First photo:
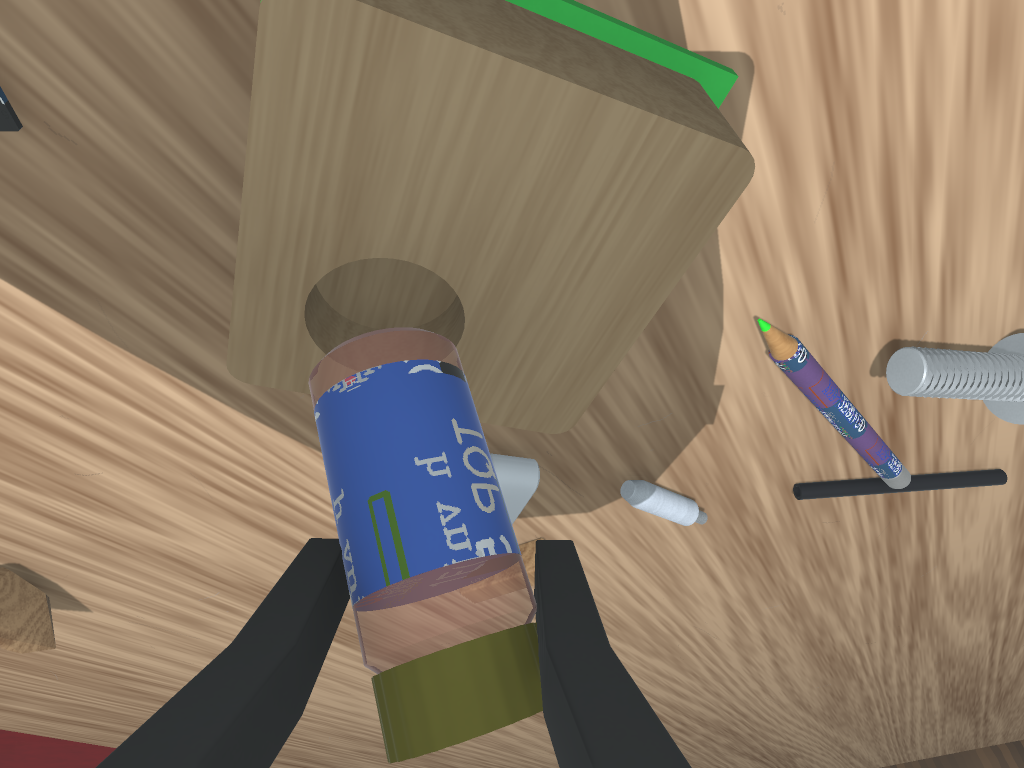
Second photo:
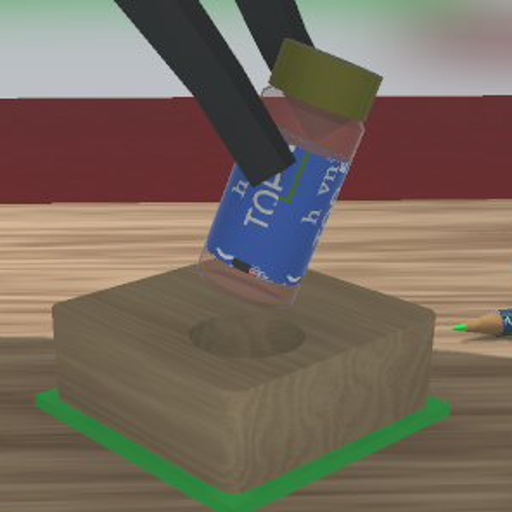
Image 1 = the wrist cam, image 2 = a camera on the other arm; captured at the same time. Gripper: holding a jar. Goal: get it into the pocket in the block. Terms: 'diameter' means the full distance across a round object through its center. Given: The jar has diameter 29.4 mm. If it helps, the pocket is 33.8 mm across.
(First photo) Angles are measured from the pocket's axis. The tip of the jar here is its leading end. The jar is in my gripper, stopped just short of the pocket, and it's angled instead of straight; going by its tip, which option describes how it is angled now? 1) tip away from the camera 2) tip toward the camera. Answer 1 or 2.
2

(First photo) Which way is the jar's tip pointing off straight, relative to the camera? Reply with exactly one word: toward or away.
toward

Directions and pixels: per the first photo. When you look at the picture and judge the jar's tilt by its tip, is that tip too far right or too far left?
The tip is too far left.

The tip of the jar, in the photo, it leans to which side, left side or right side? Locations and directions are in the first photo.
left

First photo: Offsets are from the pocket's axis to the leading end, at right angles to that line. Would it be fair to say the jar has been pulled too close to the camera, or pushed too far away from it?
pulled

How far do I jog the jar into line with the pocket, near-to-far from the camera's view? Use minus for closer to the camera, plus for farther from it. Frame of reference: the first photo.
+1.6 mm
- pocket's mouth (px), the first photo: (386, 322)
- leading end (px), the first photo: (383, 363)
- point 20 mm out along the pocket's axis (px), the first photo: (383, 391)
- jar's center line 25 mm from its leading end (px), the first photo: (413, 480)
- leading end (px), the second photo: (242, 288)
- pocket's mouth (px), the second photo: (247, 334)
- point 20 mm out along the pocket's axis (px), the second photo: (248, 269)
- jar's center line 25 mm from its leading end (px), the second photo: (275, 206)
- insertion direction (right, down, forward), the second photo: [0.00, 0.89, 0.45]
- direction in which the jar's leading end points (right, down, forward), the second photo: [-0.35, 0.86, 0.37]
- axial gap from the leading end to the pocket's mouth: 13.8 mm
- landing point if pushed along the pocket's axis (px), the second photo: (242, 333)
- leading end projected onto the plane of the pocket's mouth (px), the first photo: (385, 316)
